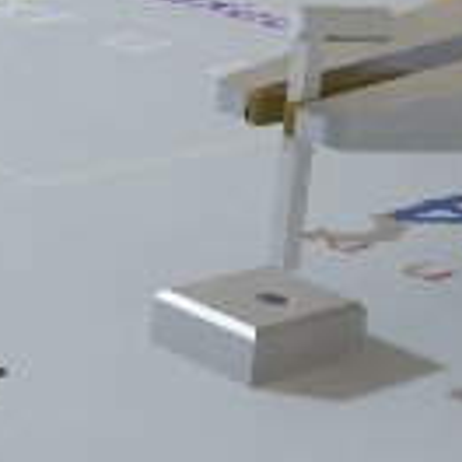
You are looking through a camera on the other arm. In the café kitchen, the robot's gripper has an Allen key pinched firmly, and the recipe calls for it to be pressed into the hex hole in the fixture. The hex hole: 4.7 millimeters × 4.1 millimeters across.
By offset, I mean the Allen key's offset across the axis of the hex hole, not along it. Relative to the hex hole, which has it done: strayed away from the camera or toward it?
toward

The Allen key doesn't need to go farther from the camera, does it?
Yes, it does.

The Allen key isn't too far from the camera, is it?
No, it isn't.

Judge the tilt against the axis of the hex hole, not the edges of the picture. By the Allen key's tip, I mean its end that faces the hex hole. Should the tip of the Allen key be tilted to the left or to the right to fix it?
The tip should be tilted to the right.

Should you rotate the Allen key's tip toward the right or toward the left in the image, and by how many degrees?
Toward the right, 2°

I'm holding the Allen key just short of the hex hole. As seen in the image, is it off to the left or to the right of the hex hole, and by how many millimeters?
To the right, 0.8 mm

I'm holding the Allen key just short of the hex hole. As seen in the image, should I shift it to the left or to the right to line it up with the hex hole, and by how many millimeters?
To the left, 0.8 mm

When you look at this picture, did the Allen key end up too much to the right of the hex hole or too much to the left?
right
